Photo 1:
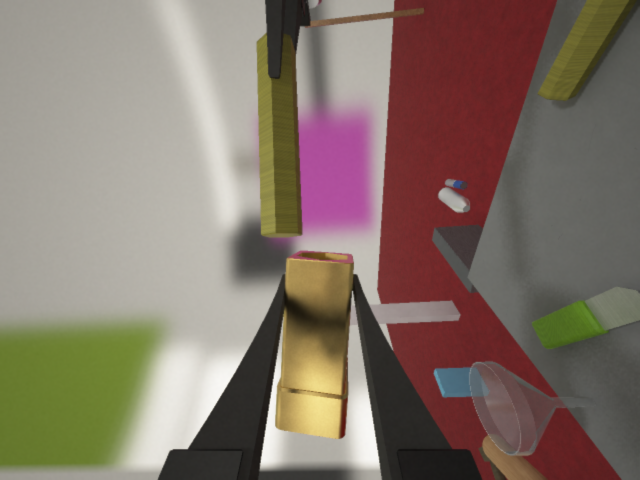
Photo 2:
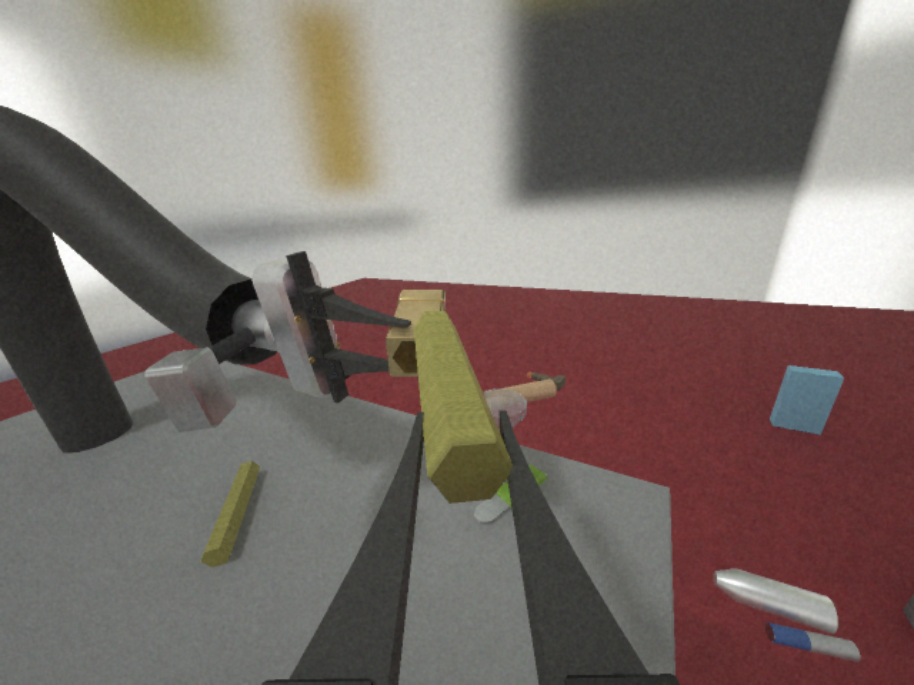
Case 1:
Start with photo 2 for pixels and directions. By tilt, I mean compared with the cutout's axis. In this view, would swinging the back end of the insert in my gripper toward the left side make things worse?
No
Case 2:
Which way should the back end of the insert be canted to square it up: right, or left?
It should be canted left.
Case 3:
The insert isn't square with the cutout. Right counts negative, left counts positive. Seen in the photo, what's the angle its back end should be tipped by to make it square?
7°
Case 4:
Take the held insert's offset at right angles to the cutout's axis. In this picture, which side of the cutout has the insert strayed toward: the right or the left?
It has strayed toward the right.
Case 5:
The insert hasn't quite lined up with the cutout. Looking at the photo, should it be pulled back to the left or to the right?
It should be pulled back to the left.
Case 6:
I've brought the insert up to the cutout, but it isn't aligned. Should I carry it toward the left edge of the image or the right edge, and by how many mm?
The left edge, 9 mm
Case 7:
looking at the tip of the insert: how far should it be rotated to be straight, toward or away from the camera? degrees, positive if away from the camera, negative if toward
-8°
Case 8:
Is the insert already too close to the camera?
Yes
